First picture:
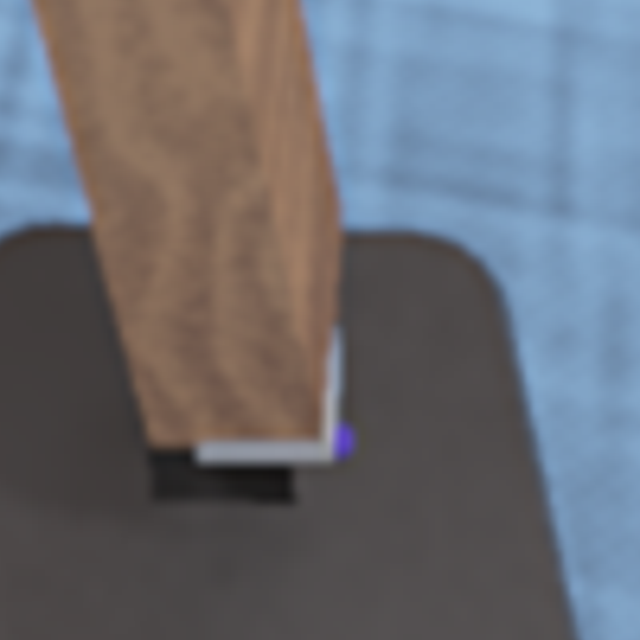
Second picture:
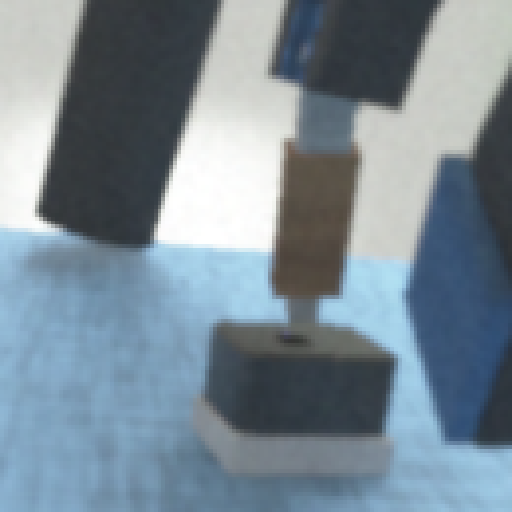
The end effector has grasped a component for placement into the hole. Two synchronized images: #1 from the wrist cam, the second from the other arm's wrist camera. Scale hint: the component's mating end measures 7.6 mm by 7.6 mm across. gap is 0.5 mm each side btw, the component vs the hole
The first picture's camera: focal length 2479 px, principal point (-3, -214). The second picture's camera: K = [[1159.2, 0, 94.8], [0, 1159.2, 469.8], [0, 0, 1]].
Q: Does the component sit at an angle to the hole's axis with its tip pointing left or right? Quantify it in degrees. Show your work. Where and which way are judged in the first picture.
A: Tip at (272, 412)
30 mm back along its center line: (181, 24)
If it were straight, that would be at (352, 67)
The difference has a component of 176.7 px left
At about 19.7 px/mm, that's 176.7 / 19.7 = 9.0 mm
Its tail end leans asin(9.0 / 30) = 17° that way, so its tip points right
Answer: 17° right

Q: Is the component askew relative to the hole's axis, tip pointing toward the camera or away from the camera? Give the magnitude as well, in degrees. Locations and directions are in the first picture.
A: 3° toward

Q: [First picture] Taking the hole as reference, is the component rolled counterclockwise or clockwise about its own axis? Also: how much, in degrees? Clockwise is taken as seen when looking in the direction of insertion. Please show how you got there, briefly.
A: Across its tip, its midline runs from (207, 412) to (337, 411)
Matched to the hole, that would run from (207, 422) to (336, 402)
So it's rolled about 11° clockwise
Answer: 11° clockwise

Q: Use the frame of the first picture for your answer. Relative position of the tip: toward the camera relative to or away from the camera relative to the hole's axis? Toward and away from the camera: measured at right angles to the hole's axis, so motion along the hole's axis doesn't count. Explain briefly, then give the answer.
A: The first picture: tip at (272, 412), hole at (218, 440)
The second picture: tip at (300, 316), hole at (294, 339)
Let g be the gap along the axis, d the offset away from the first picture's camera, and s the offset to the right in the first picture
s ≈ 2.7 mm
In the first picture it looks 2.3 mm out along the axis: 0.57 g + 0.82 d - 0.01 s = 2.3
In the second picture it looks 6.0 mm out along the axis: 0.97 g - 0.03 d + 0.23 s = 6.0
Solving: g = 5.5 mm, d = -1.0 mm
Answer: toward

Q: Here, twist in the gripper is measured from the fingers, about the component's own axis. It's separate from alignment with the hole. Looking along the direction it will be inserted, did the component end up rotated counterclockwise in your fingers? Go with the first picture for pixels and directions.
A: No
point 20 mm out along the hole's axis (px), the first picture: (261, 232)
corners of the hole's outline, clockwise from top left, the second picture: (272, 334), (304, 335), (316, 344), (284, 343)
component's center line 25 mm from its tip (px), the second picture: (312, 225)
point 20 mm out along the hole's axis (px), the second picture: (306, 261)
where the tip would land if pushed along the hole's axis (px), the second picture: (297, 337)
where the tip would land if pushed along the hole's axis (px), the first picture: (259, 465)

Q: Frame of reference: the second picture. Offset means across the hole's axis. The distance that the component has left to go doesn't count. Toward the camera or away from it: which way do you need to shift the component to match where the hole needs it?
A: Toward

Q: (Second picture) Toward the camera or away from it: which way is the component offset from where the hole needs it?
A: Away

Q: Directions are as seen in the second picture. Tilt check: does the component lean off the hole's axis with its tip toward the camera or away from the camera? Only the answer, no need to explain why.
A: away

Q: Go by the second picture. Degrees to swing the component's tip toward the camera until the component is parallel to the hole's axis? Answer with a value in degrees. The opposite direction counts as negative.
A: 18
